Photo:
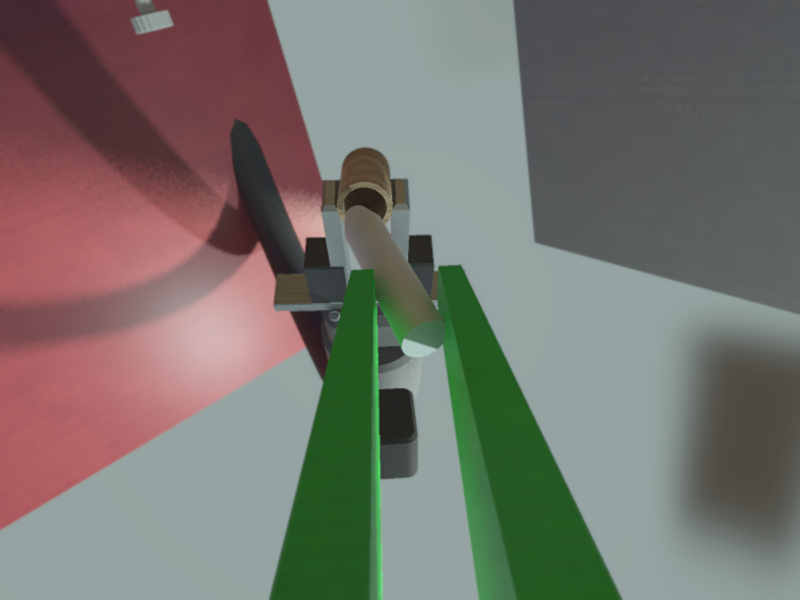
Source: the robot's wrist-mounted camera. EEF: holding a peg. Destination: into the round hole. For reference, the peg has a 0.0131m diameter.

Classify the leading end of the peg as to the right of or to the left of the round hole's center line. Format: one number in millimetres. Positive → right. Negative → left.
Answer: -2.7

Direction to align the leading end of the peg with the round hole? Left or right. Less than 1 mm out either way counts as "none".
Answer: Right

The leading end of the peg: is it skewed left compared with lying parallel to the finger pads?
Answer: Yes

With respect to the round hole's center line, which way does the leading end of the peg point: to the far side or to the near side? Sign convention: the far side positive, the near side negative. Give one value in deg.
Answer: -5.8

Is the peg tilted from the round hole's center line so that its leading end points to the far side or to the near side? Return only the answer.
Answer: Near side

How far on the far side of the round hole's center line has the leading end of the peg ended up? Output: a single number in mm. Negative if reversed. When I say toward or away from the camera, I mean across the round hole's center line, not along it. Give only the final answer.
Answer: 1.2

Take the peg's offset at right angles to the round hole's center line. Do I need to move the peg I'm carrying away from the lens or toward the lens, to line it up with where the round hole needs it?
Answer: I need to move it toward the lens.

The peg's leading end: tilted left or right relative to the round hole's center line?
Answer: Left

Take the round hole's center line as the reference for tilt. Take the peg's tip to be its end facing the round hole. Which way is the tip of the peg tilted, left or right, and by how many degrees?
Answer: Left, 19.3 degrees

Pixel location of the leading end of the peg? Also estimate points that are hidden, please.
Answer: (356, 215)

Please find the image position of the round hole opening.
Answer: (364, 207)

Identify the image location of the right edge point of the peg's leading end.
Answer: (368, 214)

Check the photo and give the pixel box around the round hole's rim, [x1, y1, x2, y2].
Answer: [342, 187, 386, 227]

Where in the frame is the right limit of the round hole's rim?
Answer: (386, 209)

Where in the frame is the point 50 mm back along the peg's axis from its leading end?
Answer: (413, 318)

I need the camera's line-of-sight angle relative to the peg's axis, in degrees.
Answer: 37.8°

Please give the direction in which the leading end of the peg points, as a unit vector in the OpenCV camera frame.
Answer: [-0.36, -0.65, 0.67]

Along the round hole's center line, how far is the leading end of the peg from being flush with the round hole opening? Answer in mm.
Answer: 3.7 mm

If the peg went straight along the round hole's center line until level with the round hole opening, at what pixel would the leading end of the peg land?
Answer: (356, 210)

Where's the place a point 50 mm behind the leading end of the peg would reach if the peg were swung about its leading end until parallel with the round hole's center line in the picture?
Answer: (351, 308)
